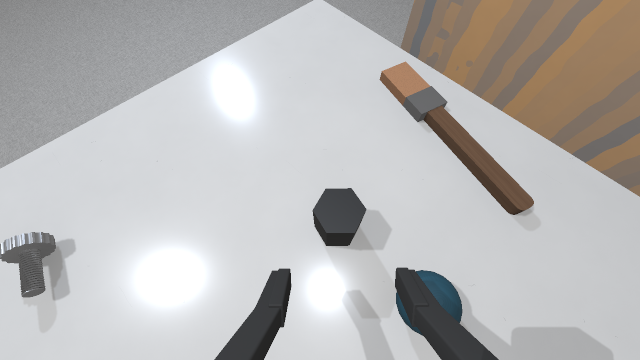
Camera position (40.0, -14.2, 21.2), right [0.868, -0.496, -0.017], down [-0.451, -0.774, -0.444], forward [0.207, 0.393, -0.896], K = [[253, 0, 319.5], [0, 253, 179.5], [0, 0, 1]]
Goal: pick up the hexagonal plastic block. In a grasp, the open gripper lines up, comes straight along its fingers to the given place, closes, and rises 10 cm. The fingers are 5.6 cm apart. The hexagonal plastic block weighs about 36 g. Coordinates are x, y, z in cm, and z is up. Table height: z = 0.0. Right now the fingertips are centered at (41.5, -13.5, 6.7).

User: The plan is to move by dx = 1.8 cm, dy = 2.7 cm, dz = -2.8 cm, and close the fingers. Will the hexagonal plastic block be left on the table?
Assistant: Yes
